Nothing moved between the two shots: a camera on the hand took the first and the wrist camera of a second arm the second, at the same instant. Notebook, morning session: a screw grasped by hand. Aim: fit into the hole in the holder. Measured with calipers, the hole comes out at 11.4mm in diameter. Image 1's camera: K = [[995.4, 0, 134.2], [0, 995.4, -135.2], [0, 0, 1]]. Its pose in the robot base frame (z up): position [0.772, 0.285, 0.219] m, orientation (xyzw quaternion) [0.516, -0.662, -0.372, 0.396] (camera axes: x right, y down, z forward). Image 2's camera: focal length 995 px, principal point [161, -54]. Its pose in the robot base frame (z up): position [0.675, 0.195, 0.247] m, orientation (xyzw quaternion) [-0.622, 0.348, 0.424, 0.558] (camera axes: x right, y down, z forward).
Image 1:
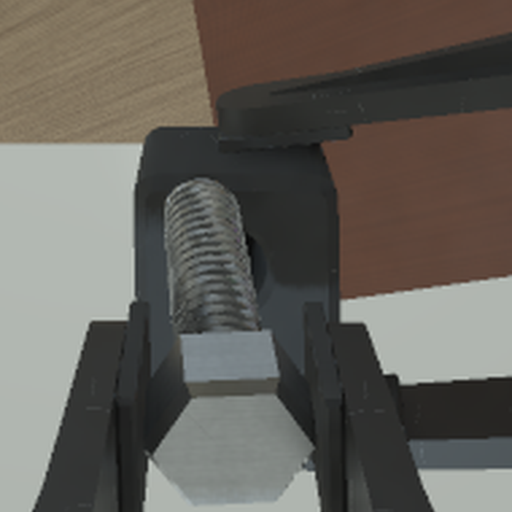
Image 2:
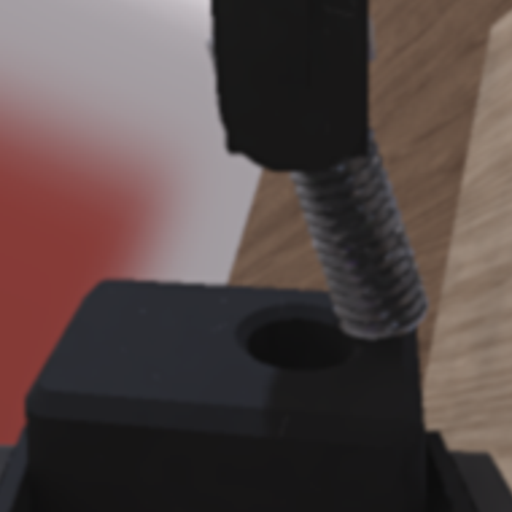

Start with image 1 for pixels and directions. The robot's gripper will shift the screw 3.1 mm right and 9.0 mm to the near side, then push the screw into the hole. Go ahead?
Not yet. That move goes the wrong way. Tilt the screw's rear end 6° left and 16° to the near side, pivoting on its leading end. Shift the screw 3.1 mm right and 9.0 mm to the far side. Then slide it straight in.
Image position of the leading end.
[200, 209]
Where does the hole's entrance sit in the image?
[224, 271]
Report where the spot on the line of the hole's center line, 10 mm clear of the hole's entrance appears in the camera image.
[225, 308]
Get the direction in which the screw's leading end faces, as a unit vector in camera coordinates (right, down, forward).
[-0.03, -0.31, 0.95]
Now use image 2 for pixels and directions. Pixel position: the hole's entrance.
[299, 334]
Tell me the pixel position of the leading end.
[384, 313]
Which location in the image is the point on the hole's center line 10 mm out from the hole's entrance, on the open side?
[296, 246]
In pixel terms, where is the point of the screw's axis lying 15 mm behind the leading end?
[343, 189]
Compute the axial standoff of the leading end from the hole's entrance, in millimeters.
1.4 mm
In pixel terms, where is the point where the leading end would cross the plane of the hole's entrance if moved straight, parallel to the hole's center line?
[385, 326]
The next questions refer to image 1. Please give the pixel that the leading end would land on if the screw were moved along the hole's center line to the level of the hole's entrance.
[200, 204]
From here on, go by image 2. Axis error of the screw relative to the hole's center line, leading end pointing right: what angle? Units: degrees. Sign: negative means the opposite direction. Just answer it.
16
